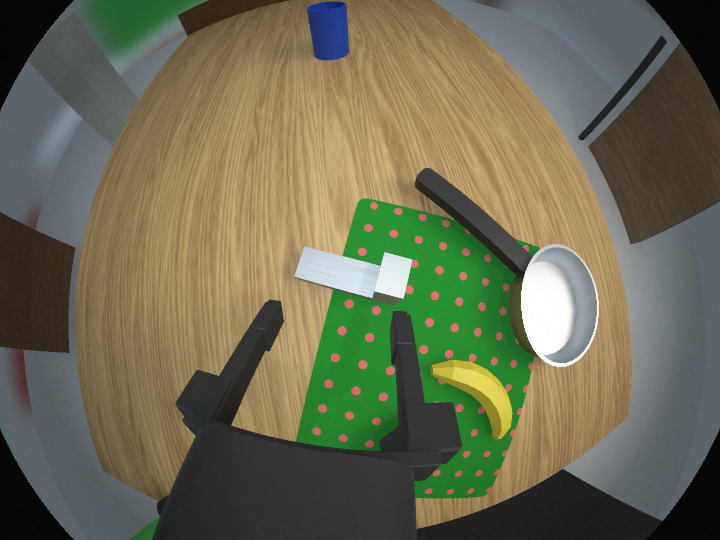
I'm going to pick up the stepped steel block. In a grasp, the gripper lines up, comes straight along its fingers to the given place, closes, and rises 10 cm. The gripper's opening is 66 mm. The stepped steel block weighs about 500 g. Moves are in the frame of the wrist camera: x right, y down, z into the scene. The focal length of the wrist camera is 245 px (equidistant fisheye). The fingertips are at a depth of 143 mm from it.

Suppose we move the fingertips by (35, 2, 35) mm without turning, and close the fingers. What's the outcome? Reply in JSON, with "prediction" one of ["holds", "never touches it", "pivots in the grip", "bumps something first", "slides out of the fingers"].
{"prediction": "never touches it"}

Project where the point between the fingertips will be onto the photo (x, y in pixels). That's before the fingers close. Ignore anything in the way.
(388, 310)

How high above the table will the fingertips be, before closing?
45 mm

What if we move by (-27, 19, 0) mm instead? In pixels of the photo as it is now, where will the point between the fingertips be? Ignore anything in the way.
(292, 346)

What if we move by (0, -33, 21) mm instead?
(338, 262)
